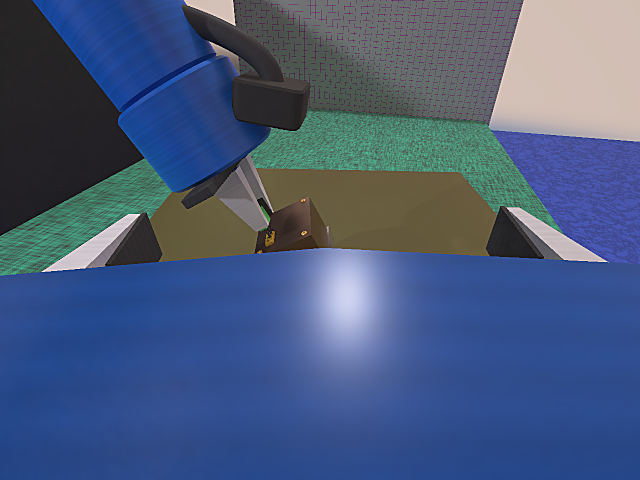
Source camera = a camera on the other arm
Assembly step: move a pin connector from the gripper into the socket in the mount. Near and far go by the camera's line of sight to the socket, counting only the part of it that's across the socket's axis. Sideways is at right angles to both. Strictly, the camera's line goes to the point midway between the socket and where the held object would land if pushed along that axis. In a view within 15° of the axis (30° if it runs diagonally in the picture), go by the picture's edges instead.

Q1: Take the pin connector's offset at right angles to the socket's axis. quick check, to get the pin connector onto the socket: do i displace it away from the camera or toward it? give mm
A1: away from the camera, 4 mm
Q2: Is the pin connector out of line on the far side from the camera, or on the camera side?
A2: On the camera side, 4 mm.
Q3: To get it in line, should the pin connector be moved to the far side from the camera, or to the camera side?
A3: To the far side from the camera, 4 mm.
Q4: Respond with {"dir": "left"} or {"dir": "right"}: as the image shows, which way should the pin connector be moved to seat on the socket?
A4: {"dir": "left"}
